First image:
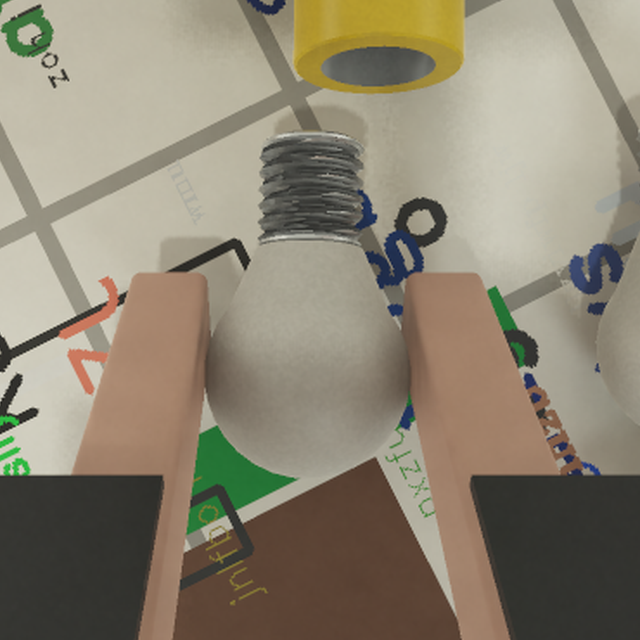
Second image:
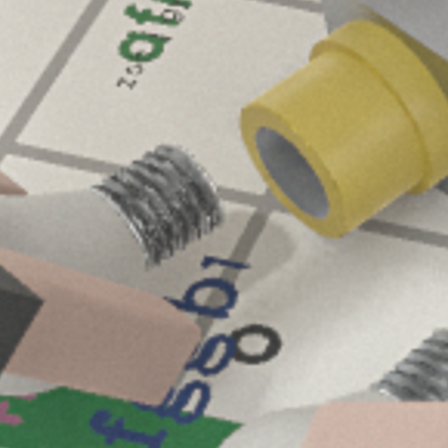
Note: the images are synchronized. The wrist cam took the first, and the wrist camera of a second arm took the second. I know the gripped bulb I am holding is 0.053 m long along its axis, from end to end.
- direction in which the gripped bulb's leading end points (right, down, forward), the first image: [0.02, -1.00, 0.08]
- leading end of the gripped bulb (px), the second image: [195, 183]
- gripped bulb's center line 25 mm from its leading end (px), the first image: [308, 300]
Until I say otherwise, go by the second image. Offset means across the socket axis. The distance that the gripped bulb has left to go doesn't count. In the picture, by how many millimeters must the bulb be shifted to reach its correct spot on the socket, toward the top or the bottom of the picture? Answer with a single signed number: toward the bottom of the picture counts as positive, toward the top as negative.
+7.7 mm
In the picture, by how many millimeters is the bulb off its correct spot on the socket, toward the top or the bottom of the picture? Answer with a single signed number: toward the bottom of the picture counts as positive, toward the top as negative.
-7.7 mm
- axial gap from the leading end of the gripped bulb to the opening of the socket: 12.6 mm
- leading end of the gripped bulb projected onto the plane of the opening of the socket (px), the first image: [312, 67]
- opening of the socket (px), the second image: [292, 173]
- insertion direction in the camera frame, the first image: [0.01, -1.00, 0.03]
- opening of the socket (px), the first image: [377, 67]
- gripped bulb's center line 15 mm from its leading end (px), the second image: [122, 227]
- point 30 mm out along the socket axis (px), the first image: [376, 253]
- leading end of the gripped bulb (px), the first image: [312, 145]
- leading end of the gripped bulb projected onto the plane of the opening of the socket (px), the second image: [252, 144]
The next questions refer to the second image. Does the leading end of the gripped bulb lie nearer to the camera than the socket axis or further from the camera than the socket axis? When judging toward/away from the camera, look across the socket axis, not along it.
further
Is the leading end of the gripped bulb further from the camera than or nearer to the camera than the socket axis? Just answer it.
further
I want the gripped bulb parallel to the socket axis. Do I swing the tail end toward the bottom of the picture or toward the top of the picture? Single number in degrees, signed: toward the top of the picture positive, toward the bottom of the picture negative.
-2
